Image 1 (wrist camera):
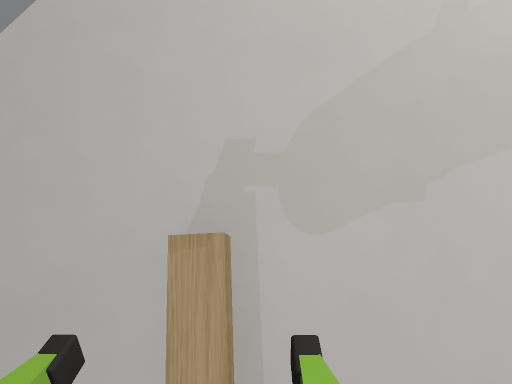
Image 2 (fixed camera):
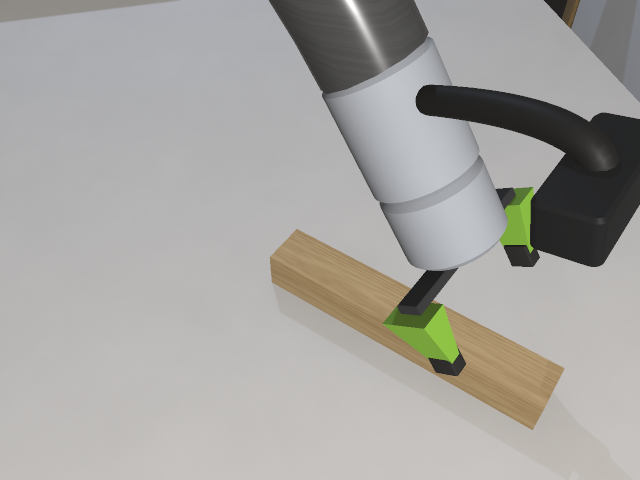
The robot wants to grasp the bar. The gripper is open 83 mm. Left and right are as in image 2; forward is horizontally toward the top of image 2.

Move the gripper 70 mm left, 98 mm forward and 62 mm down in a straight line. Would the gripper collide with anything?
Yes.
